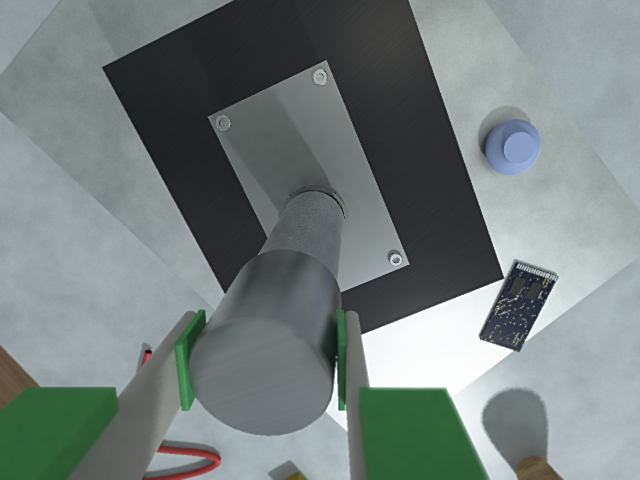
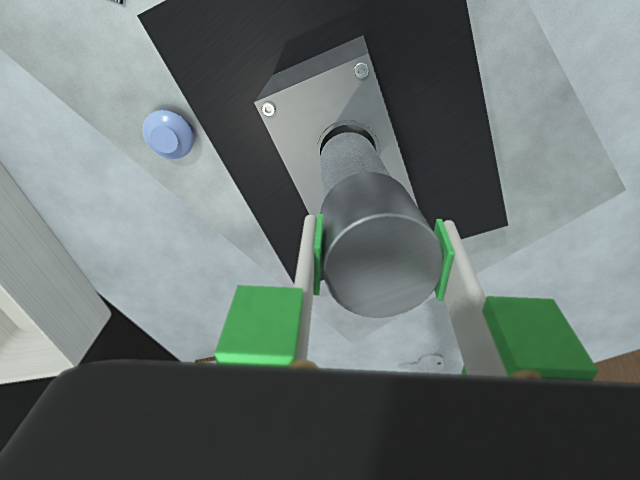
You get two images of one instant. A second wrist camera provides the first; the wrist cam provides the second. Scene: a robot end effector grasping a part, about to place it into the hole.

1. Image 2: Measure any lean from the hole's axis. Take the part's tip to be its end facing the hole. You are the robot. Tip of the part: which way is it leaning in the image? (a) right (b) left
b

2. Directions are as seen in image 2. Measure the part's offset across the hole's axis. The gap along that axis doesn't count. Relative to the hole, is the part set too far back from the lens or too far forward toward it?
Too far back from the lens, 1.1 mm.

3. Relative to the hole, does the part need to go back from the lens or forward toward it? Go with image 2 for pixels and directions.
Forward toward the lens, 1.1 mm.

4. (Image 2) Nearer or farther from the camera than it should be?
farther

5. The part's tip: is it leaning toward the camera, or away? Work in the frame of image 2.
away

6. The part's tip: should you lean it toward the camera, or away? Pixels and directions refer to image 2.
toward
